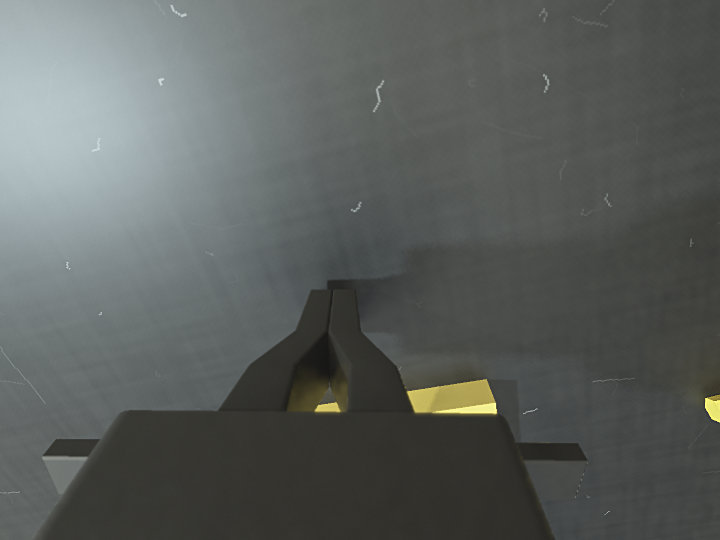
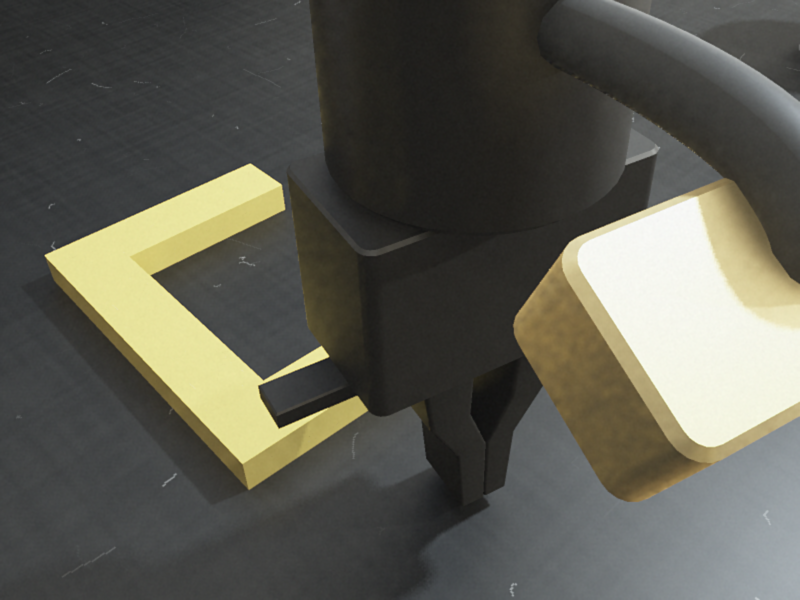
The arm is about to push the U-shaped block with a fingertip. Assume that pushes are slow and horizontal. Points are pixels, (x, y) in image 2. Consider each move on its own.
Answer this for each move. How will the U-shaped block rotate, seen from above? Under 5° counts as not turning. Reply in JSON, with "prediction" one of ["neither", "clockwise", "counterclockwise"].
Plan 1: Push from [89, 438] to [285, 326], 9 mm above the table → {"prediction": "counterclockwise"}
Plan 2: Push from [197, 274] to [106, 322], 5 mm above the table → {"prediction": "counterclockwise"}
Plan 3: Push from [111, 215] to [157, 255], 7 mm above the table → {"prediction": "neither"}
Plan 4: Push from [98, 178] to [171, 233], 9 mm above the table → {"prediction": "neither"}
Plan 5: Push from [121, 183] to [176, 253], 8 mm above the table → {"prediction": "neither"}
